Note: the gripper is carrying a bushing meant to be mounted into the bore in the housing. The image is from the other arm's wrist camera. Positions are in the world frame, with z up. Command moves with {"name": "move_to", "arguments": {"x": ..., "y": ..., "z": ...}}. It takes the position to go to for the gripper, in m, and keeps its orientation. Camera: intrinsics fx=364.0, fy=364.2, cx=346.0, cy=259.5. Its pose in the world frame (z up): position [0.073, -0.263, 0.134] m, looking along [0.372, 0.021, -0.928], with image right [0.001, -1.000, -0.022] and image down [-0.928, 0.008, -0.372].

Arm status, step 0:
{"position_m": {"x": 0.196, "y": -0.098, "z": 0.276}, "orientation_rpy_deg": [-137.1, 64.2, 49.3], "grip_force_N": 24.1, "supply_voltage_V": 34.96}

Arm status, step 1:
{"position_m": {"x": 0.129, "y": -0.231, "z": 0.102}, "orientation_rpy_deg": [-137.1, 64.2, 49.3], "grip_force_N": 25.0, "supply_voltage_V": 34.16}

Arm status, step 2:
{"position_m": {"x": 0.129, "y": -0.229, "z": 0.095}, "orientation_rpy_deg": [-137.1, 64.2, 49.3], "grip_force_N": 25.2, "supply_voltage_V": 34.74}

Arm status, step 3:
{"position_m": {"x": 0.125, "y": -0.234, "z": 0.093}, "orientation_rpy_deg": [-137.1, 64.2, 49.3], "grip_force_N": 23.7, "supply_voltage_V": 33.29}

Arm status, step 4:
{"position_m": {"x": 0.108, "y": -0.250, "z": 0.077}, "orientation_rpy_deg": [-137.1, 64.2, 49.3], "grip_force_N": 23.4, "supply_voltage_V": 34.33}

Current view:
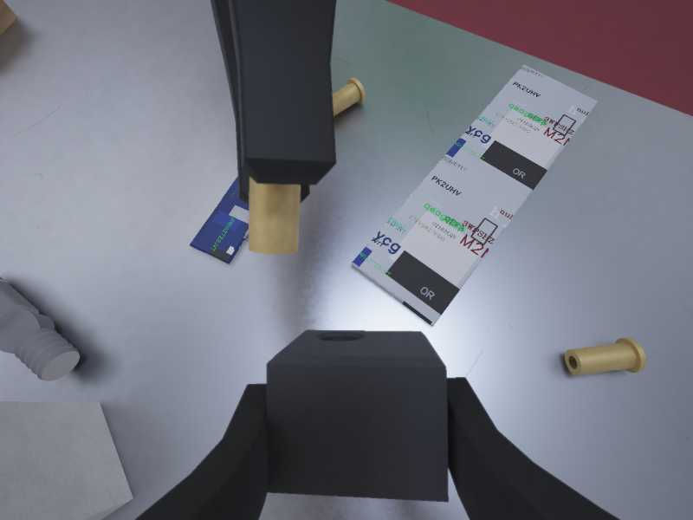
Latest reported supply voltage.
34.33 V

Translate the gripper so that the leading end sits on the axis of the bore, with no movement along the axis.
{"name": "move_to", "arguments": {"x": 0.114, "y": -0.262, "z": 0.060}}

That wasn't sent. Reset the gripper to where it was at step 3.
{"name": "move_to", "arguments": {"x": 0.125, "y": -0.234, "z": 0.093}}

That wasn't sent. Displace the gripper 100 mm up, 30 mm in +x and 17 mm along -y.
{"name": "move_to", "arguments": {"x": 0.138, "y": -0.267, "z": 0.177}}
